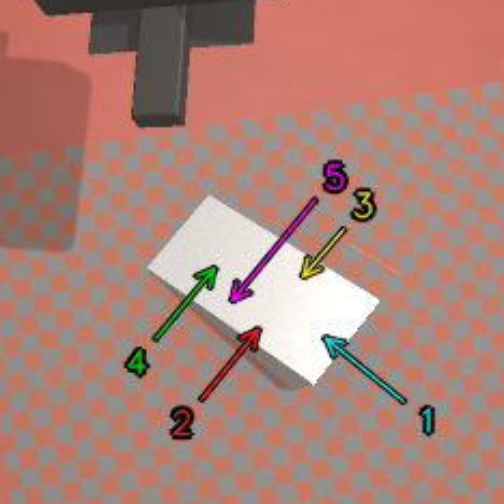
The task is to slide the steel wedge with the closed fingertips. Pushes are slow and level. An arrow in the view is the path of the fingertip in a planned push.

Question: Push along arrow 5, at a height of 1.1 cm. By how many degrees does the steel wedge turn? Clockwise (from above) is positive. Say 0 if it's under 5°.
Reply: -54
